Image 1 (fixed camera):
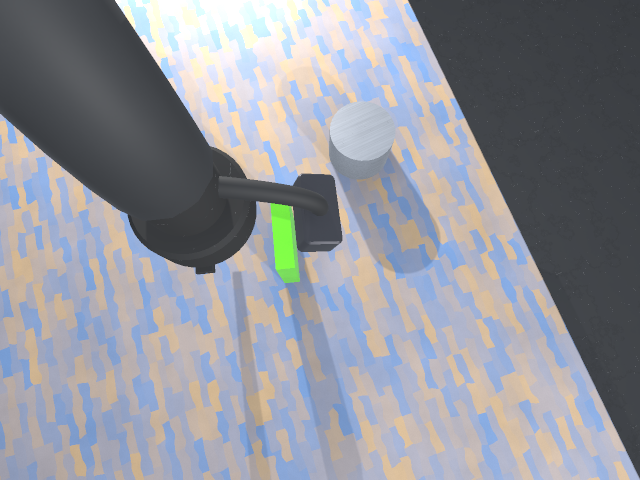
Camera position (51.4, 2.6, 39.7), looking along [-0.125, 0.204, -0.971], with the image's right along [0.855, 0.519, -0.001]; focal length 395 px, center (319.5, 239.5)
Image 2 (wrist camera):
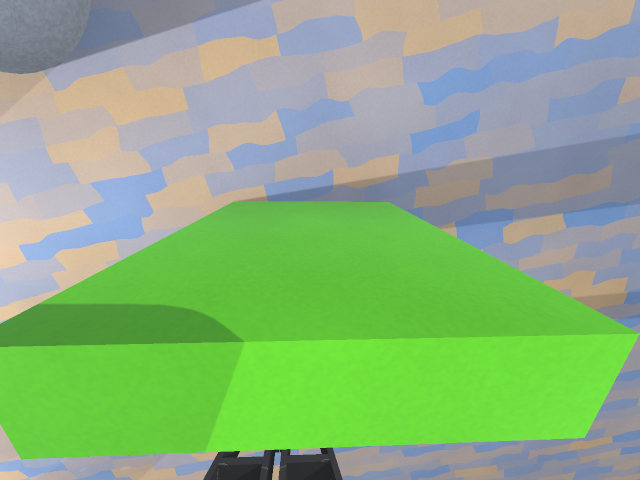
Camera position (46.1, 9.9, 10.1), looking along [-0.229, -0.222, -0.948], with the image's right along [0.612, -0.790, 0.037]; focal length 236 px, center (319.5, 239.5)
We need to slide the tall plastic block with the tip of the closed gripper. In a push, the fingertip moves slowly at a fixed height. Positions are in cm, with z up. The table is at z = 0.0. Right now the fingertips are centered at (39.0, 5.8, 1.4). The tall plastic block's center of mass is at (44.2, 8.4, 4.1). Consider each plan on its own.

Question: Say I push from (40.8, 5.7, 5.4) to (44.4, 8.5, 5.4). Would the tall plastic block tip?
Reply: Yes.

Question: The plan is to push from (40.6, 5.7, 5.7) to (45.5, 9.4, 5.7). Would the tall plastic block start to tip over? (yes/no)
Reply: yes

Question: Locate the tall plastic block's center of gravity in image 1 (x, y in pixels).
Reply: (286, 241)

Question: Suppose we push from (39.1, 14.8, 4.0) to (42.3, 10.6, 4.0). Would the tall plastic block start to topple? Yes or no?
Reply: No
